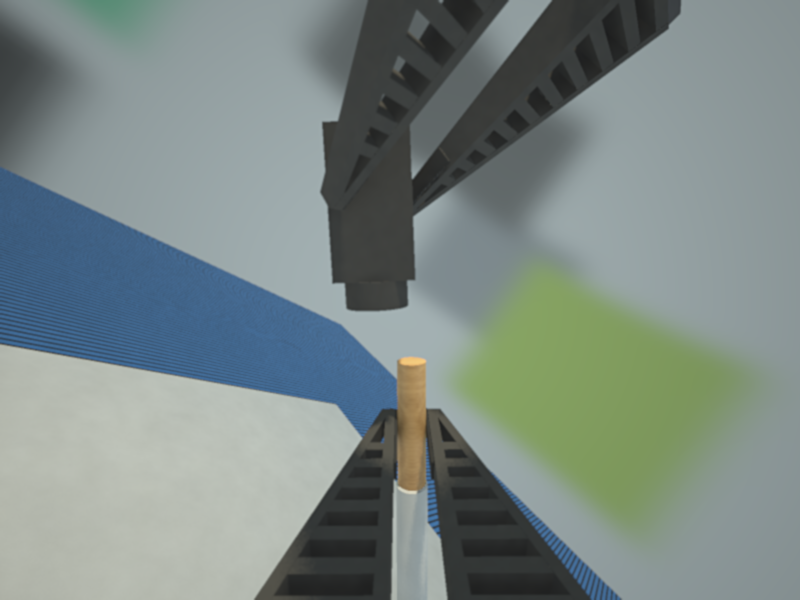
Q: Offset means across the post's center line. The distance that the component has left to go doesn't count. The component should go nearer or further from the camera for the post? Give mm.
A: Further, 3.9 mm.

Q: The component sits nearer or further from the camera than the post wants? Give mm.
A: Nearer, 3.9 mm.

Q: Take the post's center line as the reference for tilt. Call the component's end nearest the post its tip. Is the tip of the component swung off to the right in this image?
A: Yes.

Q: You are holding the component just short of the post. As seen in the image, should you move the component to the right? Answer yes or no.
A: Yes

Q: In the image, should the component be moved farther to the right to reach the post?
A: Yes

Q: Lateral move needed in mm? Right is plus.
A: 12.0 mm
